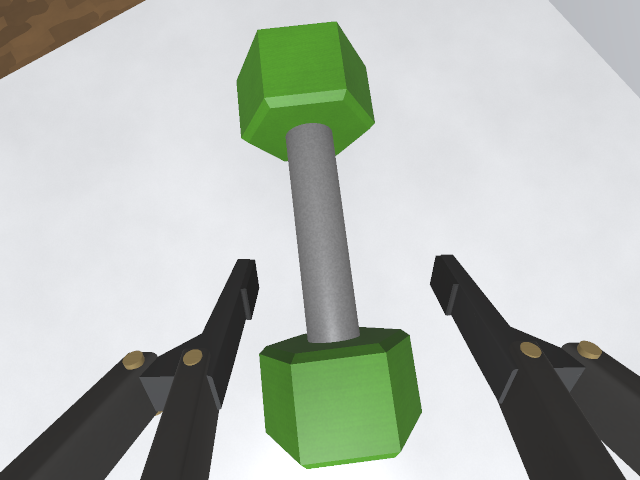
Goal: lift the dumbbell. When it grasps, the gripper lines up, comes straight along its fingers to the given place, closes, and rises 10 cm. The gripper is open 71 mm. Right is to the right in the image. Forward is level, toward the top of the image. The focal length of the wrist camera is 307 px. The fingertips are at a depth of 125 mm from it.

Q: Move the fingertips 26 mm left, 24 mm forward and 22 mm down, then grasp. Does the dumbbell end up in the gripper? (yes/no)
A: yes

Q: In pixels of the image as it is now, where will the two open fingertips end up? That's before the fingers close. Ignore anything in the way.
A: (214, 228) and (359, 224)

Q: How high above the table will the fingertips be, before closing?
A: 29 mm

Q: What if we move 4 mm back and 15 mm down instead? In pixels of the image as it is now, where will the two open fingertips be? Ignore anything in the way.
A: (263, 284) and (420, 281)

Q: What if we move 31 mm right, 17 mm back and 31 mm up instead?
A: (338, 326) and (578, 321)
